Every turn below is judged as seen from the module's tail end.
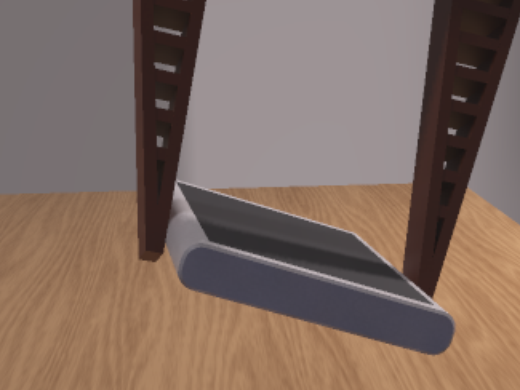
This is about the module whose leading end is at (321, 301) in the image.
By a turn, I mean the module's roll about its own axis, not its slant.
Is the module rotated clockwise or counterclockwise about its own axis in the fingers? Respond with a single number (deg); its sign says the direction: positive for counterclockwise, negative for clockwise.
5
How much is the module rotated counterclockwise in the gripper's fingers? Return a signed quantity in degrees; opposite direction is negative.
5
